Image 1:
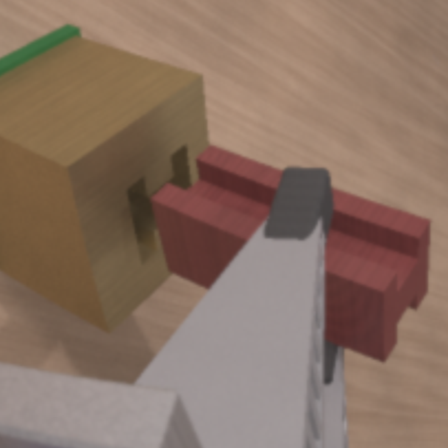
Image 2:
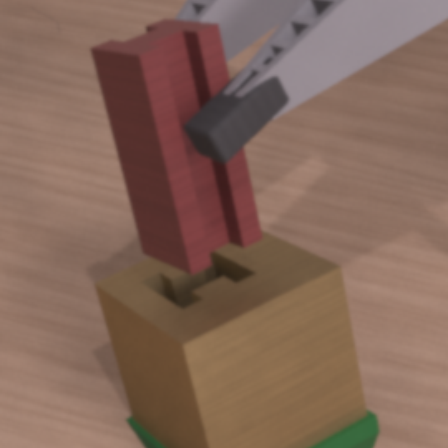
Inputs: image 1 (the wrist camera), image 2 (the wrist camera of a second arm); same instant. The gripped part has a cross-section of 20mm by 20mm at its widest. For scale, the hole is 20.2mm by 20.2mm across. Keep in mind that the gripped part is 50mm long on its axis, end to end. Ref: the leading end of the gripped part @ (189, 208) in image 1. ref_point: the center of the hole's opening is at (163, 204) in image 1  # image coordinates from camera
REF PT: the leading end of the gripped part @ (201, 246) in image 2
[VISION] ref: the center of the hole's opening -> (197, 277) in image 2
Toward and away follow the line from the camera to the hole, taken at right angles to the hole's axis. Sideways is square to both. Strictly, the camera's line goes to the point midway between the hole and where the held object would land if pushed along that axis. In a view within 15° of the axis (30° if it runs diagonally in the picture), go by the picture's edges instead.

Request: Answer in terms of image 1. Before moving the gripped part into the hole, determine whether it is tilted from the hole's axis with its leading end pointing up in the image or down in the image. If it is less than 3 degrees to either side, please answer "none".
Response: none

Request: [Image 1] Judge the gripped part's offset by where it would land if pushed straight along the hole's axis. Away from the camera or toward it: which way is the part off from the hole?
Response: toward

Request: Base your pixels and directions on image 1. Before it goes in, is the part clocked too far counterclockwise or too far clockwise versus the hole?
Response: counterclockwise

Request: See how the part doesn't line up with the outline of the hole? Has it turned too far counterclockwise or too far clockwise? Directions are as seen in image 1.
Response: counterclockwise
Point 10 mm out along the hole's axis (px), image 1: (199, 218)
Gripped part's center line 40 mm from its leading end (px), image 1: (359, 275)
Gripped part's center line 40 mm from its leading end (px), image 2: (163, 80)
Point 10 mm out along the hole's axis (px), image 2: (188, 240)
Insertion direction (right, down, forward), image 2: [0.25, 0.88, 0.41]
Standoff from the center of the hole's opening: 8.7 mm
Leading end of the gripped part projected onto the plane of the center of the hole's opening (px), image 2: (209, 279)
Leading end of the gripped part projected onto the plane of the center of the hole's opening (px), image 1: (157, 195)
